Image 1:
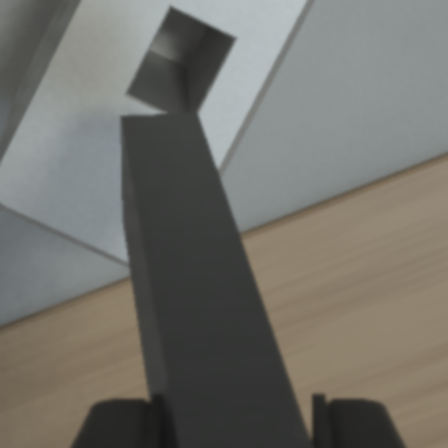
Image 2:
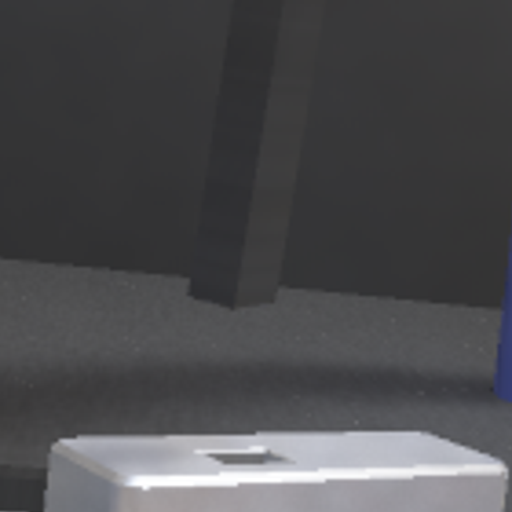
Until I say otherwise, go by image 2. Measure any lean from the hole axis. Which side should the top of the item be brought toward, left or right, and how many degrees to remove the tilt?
Left, 3°
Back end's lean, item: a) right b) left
a
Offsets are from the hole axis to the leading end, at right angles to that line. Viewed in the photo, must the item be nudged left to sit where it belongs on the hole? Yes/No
No
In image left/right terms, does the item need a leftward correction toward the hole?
No
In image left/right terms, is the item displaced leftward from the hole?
Yes
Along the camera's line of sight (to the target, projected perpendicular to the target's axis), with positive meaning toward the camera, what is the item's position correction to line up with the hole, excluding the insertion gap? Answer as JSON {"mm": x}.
{"mm": -3}
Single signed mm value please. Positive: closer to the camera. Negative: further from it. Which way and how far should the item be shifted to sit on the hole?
-3
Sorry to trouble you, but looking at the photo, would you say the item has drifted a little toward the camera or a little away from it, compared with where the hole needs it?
toward
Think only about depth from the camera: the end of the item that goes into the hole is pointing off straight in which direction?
Away from the camera
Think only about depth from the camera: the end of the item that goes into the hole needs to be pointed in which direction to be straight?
Toward the camera
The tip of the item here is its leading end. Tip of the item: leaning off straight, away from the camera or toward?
Away
